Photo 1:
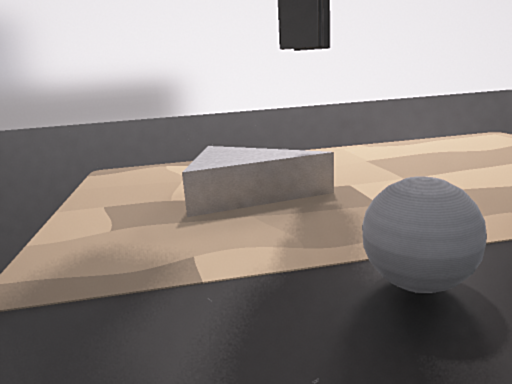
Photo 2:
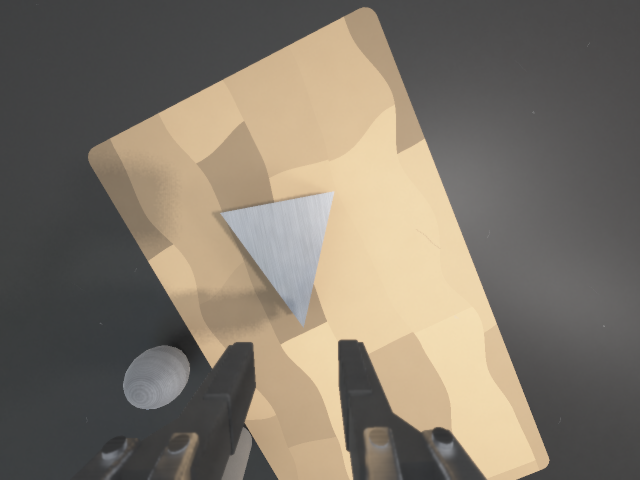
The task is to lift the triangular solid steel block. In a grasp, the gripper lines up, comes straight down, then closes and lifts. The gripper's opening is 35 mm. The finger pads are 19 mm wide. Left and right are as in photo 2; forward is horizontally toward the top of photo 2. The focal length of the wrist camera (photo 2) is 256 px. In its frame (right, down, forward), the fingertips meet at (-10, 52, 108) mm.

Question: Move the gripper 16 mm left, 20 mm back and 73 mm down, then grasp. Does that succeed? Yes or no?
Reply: No

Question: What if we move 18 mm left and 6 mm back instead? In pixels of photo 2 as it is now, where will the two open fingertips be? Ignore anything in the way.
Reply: (211, 378) and (294, 376)

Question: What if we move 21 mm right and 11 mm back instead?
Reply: (304, 388) and (385, 386)

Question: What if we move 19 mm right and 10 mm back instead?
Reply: (300, 387) and (382, 384)

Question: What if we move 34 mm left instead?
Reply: (173, 365) and (257, 363)

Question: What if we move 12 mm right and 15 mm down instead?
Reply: (286, 345) and (360, 343)

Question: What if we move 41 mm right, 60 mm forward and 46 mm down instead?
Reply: (342, 215) and (404, 214)

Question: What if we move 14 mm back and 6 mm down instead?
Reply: (259, 384) and (336, 382)
